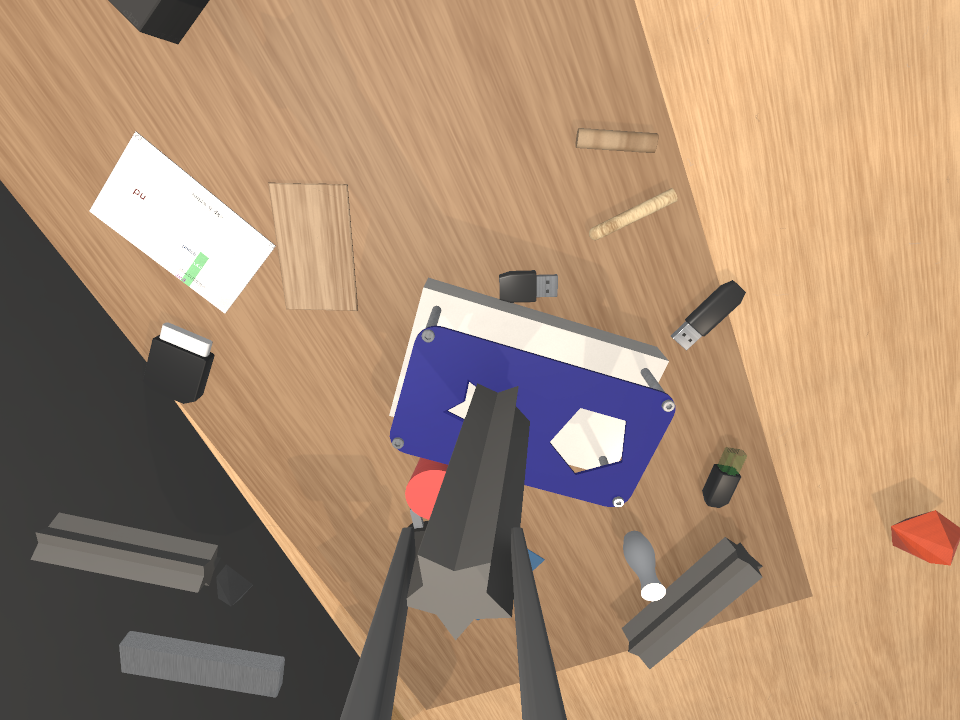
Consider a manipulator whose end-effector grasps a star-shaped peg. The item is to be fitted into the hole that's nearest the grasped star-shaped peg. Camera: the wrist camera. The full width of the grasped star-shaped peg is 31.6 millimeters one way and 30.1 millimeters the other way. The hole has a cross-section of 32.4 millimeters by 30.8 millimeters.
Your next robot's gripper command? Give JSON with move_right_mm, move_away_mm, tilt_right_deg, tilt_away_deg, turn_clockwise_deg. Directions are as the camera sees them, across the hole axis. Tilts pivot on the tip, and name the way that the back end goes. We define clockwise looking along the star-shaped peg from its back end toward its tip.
{"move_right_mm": -8.3, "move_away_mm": 5.8, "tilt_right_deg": 7, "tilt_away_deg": 1, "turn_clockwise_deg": 17}

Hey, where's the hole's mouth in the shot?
[480, 411]

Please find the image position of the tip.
[497, 409]

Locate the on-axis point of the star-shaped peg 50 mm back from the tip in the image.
[483, 469]

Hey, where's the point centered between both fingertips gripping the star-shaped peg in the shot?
[462, 540]

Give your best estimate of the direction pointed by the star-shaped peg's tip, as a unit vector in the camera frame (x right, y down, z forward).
[0.14, -0.37, 0.92]

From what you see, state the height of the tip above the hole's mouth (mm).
8 mm

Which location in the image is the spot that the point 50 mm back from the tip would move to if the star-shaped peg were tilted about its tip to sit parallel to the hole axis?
[499, 472]

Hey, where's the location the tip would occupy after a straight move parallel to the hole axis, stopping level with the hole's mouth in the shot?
[497, 401]
